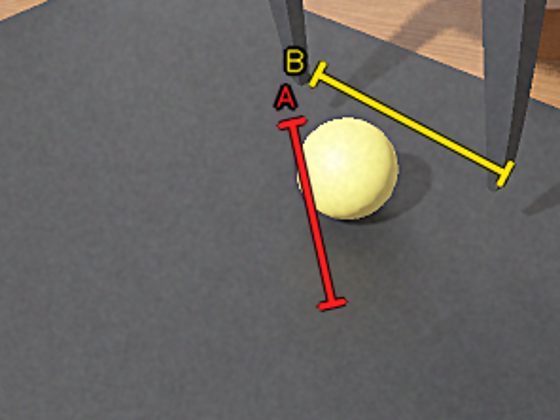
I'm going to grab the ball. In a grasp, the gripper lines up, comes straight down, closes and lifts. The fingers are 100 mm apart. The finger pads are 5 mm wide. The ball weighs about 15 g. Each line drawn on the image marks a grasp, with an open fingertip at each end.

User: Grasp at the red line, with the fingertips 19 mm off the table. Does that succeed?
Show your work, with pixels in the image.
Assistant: Open fingertips: (292, 123) and (332, 304)
Way in: clear.
The fingers overlap it by 12 mm from their tips.
They only catch its edge, so the first finger pushes it aside.
Answer: No
